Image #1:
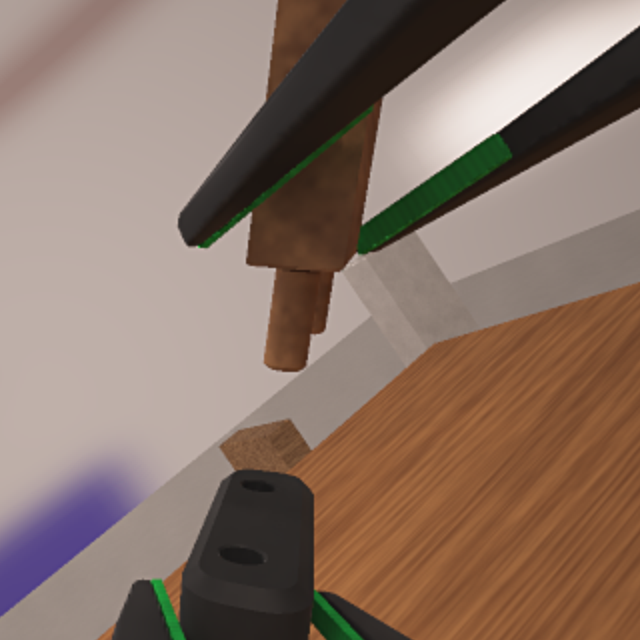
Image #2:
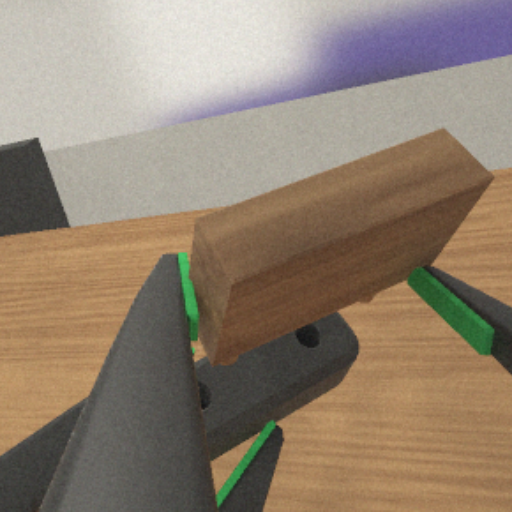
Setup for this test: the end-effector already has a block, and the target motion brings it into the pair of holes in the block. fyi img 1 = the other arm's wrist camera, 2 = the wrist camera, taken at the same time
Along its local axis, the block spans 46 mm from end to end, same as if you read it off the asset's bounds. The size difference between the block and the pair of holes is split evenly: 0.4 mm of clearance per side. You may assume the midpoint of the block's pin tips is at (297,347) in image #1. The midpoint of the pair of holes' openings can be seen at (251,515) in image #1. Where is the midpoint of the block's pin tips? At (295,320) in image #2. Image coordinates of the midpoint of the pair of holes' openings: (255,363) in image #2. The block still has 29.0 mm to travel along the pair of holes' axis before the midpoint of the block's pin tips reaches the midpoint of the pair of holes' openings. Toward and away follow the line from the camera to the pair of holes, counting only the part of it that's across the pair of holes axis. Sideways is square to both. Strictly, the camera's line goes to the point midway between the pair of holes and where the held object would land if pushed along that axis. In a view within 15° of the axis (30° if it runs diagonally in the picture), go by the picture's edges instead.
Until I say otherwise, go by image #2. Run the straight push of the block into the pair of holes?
Not yet. Swing the block's tail end 5° further from the camera, pivoting on its leading end. Turn it 4° anticlockwise, as seen from its tail end. Shift the block 4.2 mm to the left and 1.8 mm further from the camera. Then guide it straight in.

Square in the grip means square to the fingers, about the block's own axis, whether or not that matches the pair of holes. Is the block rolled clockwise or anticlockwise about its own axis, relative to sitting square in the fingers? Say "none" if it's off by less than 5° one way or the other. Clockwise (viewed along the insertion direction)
anticlockwise
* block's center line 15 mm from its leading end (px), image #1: (312,252)
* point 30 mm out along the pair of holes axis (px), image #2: (279,301)
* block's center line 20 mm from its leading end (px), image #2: (315,275)
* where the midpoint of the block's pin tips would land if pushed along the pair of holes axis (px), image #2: (269,379)
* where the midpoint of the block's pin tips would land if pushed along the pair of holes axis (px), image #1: (280,517)

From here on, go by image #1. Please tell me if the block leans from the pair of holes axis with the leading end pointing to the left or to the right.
left

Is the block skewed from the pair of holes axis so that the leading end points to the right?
no
